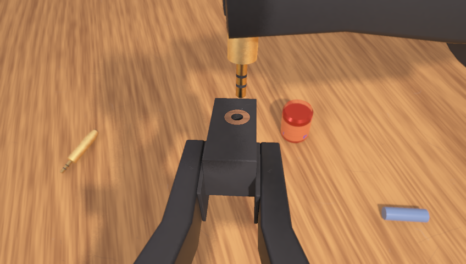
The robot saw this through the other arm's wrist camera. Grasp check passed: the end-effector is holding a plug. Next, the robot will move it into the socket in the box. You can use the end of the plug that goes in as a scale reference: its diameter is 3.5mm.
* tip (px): (240, 96)
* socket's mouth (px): (237, 117)
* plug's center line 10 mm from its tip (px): (241, 69)
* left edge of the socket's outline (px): (230, 116)
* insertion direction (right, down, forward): [0.01, 0.78, 0.62]
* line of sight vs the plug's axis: 57°
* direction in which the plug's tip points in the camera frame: [-0.02, 0.77, 0.64]
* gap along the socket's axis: 7.3 mm
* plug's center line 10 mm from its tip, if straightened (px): (240, 68)
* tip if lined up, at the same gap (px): (237, 99)
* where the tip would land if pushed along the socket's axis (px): (240, 113)
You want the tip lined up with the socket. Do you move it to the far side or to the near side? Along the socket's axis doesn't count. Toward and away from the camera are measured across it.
near side
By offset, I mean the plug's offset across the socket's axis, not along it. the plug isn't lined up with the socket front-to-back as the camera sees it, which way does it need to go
forward, toward the camera
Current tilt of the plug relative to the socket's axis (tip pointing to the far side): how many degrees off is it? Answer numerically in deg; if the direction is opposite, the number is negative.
2
